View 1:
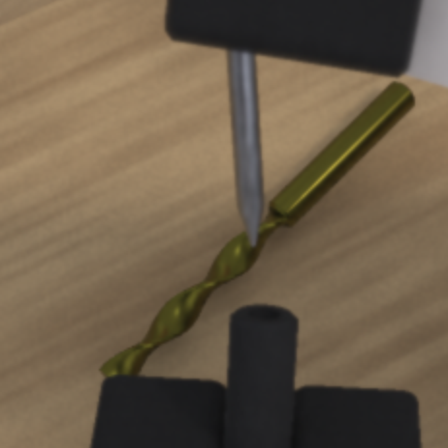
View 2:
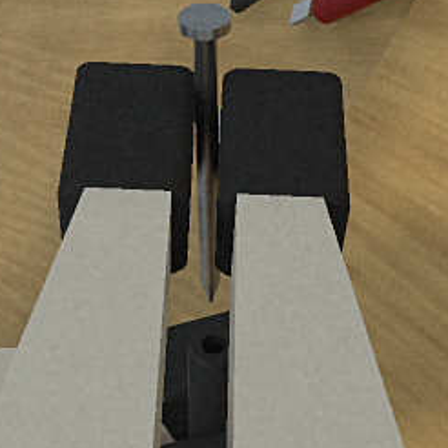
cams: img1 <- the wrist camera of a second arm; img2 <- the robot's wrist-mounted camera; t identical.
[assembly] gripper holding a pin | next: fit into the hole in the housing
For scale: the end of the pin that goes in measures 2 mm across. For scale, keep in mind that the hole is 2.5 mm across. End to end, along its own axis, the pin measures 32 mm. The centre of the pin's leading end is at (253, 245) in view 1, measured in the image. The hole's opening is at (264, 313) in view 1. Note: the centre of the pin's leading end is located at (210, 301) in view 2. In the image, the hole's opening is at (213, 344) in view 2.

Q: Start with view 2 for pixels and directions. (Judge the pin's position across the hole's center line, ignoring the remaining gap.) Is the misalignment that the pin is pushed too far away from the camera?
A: Yes

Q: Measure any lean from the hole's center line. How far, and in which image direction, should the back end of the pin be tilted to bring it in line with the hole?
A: 2° to the right

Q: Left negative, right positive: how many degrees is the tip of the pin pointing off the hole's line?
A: 2°

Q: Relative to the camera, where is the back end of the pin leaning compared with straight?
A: Away from the camera

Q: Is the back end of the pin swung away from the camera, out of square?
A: Yes

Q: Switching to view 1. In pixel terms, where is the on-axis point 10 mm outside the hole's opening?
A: (271, 180)

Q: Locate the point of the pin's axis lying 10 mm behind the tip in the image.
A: (244, 106)

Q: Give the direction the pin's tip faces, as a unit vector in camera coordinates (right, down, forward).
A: [0.05, 0.91, 0.41]

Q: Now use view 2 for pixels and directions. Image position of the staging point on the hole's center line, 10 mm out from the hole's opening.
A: (214, 277)

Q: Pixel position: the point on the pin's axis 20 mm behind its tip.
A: (207, 134)

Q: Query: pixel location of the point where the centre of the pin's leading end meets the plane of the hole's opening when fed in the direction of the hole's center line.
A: (210, 335)

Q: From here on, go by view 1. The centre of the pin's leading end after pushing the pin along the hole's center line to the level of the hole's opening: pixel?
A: (249, 314)
